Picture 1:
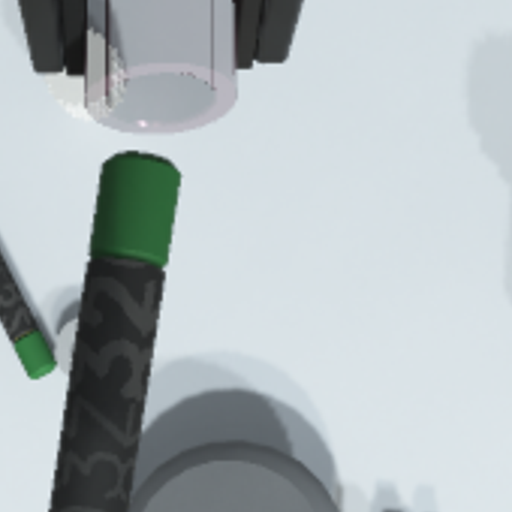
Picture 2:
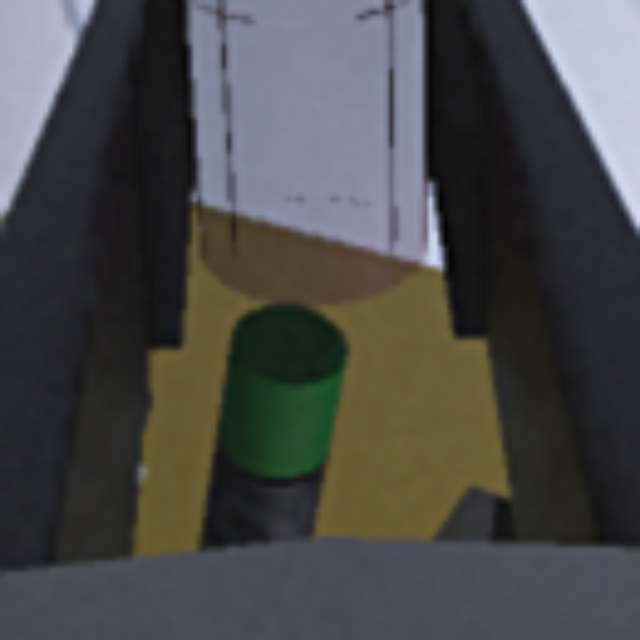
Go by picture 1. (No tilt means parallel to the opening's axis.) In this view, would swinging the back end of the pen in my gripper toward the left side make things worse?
Yes
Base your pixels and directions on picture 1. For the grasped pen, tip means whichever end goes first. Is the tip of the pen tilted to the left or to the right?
The tip is tilted to the right.
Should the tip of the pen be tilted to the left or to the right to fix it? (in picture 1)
The tip should be tilted to the left.
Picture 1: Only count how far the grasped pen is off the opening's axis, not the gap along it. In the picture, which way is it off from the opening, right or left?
left
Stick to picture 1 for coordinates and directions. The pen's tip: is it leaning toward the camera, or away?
toward
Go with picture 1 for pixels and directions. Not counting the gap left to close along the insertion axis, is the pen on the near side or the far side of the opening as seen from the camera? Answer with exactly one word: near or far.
near
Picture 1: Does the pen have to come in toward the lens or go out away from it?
out
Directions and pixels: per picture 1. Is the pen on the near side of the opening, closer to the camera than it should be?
Yes
